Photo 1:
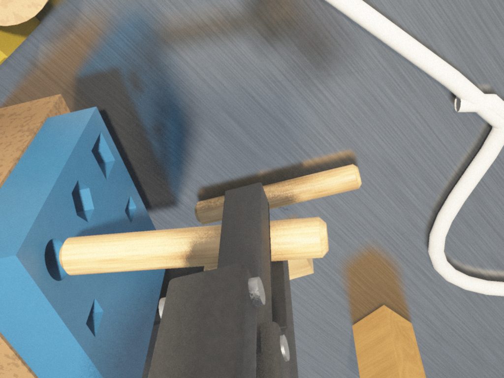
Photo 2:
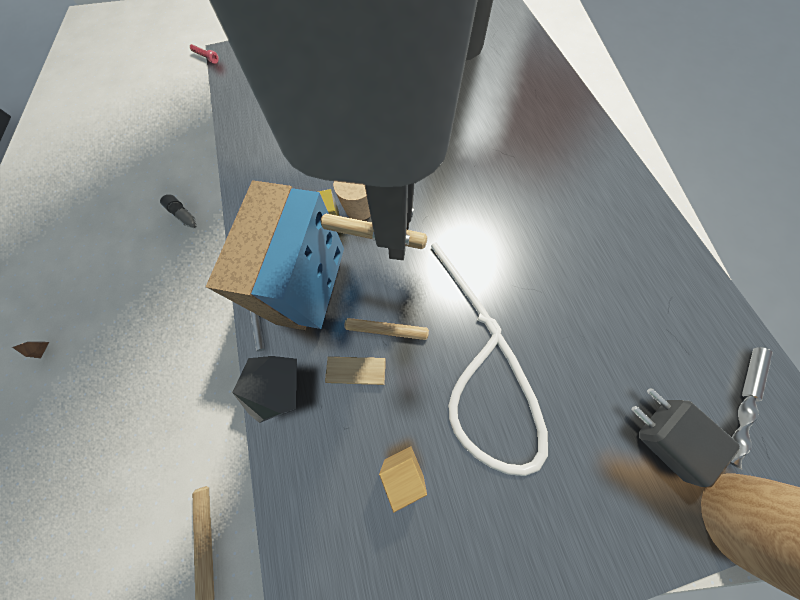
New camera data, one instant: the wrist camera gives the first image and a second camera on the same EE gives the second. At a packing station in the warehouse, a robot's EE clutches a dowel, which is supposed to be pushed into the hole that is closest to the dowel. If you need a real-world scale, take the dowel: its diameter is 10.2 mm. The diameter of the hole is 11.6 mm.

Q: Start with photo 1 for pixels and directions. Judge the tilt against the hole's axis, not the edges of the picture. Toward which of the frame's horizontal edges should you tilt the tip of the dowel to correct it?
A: Toward the bottom edge

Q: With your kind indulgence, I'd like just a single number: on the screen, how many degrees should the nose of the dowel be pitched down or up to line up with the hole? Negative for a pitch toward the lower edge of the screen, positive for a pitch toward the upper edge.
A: -5.5°

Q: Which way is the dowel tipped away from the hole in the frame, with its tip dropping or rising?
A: rising
